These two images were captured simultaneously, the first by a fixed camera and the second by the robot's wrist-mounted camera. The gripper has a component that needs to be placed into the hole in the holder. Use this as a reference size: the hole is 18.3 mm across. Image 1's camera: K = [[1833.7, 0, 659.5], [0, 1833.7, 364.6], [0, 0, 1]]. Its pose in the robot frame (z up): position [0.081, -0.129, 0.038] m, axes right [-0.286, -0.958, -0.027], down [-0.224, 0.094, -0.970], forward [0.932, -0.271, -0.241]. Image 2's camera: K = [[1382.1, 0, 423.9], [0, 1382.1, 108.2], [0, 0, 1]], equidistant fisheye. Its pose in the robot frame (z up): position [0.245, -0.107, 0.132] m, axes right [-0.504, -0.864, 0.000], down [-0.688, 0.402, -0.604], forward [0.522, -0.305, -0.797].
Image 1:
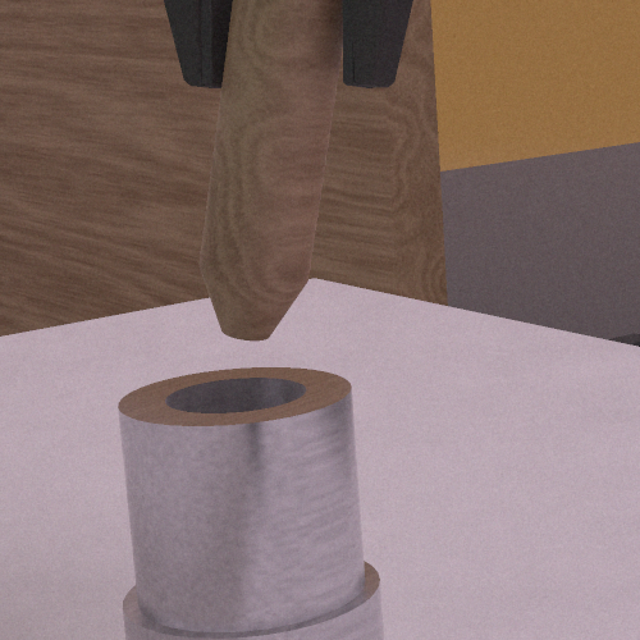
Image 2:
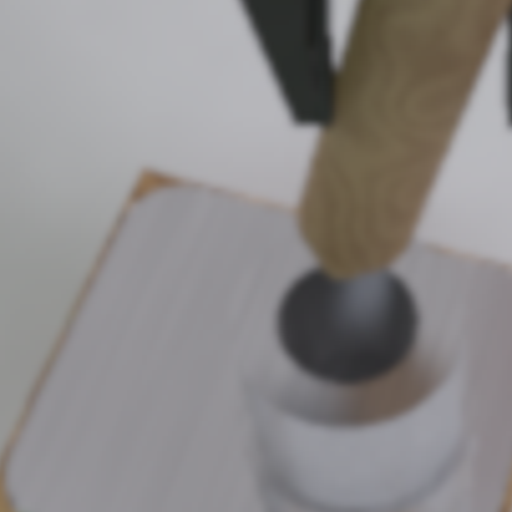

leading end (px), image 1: (245, 333)
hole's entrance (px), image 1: (236, 394)
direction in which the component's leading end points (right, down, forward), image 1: [-0.19, 0.94, 0.28]
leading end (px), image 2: (342, 257)
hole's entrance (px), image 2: (347, 320)
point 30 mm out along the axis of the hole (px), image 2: (334, 188)
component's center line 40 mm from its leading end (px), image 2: (413, 56)
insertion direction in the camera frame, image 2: [0.00, 0.60, 0.80]
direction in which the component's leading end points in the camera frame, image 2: [-0.23, 0.59, 0.77]
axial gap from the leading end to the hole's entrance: 7.2 mm
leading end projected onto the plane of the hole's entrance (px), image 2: (345, 285)
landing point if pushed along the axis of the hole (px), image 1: (250, 385)
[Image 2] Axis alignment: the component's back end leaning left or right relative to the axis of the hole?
right
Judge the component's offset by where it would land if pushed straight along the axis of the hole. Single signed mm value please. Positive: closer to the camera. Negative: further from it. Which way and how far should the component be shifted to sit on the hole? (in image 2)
5.1
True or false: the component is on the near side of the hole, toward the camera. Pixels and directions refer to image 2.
False
